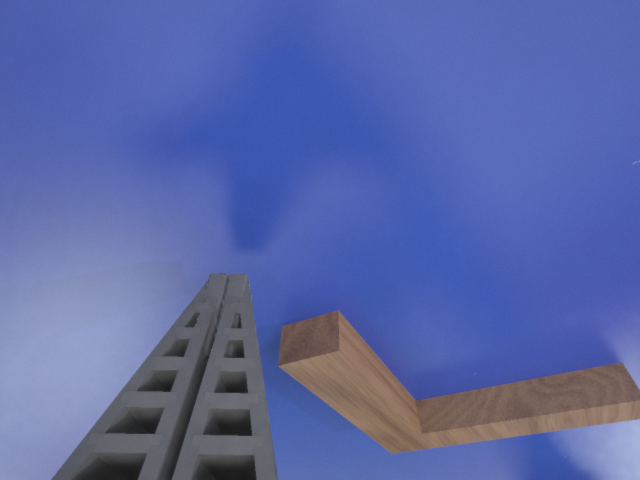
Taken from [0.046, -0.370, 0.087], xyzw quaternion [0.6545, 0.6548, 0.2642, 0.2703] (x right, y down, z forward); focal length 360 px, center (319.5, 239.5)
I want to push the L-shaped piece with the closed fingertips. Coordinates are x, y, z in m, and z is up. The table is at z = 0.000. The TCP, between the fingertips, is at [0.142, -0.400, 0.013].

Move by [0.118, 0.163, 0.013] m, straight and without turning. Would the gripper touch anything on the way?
Yes.
